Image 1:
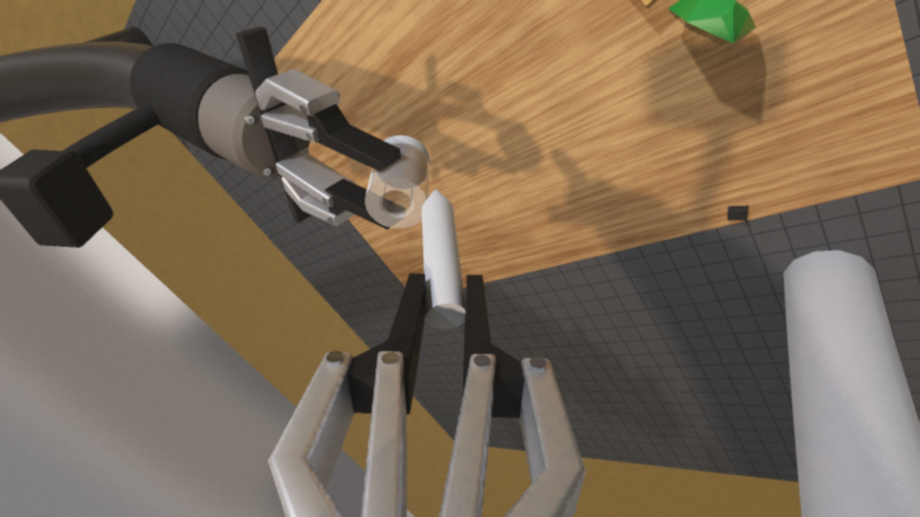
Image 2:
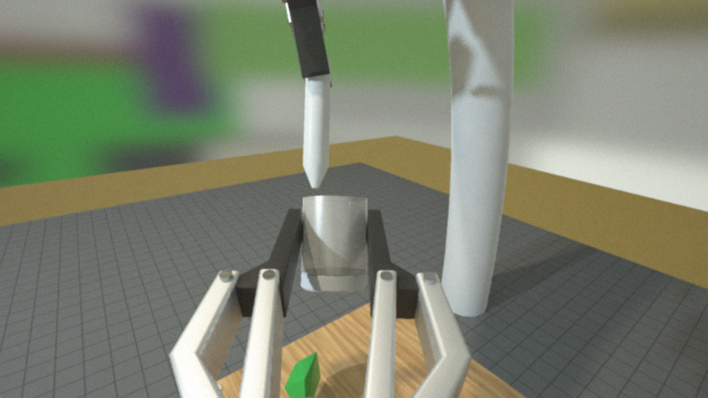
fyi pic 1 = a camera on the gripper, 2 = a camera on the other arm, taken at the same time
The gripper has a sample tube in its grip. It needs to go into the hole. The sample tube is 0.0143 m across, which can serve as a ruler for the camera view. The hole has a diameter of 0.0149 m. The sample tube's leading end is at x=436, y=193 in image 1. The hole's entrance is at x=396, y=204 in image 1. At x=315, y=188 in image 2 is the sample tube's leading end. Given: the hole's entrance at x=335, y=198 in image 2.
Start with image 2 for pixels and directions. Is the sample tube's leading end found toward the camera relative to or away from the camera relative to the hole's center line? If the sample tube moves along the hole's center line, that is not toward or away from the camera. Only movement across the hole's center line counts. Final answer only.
away
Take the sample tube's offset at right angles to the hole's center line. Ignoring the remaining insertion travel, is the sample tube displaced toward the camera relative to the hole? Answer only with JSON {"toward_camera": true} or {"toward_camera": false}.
{"toward_camera": false}
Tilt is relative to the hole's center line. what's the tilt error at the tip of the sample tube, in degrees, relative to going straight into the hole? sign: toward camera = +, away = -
+4°
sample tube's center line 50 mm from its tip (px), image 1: x=442, y=267
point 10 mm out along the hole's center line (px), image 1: x=394, y=216
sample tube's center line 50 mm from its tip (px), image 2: x=317, y=102
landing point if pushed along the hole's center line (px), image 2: x=315, y=202
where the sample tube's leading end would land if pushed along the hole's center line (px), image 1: x=436, y=183
